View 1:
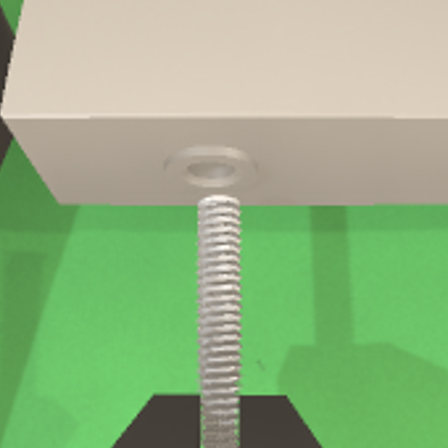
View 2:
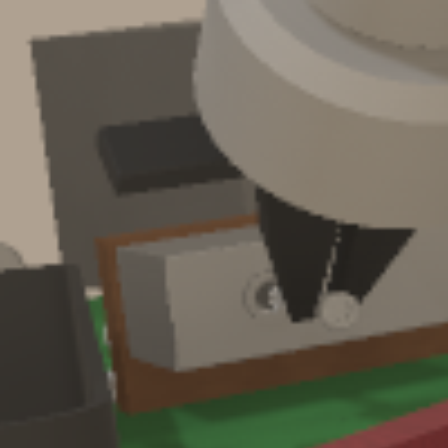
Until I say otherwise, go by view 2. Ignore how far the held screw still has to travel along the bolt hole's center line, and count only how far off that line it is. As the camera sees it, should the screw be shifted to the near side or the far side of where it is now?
the near side
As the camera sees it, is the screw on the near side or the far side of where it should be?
the far side
